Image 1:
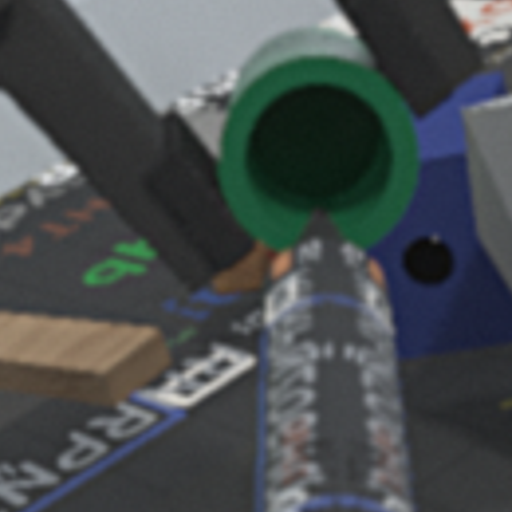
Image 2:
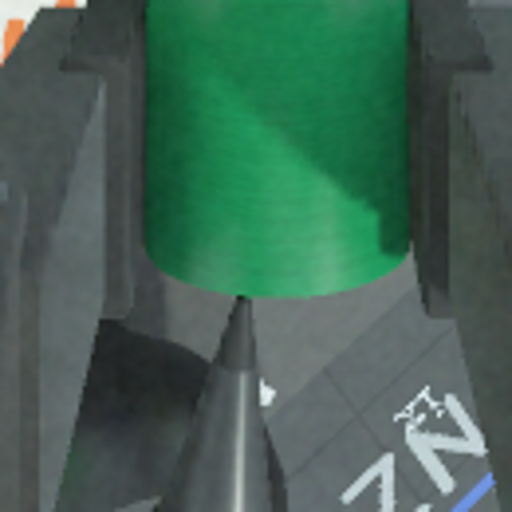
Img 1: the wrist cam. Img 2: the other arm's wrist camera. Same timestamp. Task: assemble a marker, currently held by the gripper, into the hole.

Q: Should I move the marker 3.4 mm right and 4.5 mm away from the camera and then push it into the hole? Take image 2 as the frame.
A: Not yet. That move goes the wrong way. Swing the marker's tail end 7° right and 9° toward the camera, pivoting on its leading end. Move the marker 3.4 mm right and 4.5 mm toward the camera. Then guide it straight in.
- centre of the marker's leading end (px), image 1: (319, 214)
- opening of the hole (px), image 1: (318, 160)
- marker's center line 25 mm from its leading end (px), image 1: (323, 295)
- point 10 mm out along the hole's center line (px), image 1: (320, 172)
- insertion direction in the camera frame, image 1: [-0.02, -0.41, 0.91]
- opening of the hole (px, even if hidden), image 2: (277, 238)
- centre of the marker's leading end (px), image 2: (243, 297)
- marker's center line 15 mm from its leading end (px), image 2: (226, 435)
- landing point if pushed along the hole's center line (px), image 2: (243, 220)
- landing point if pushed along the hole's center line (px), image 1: (318, 203)
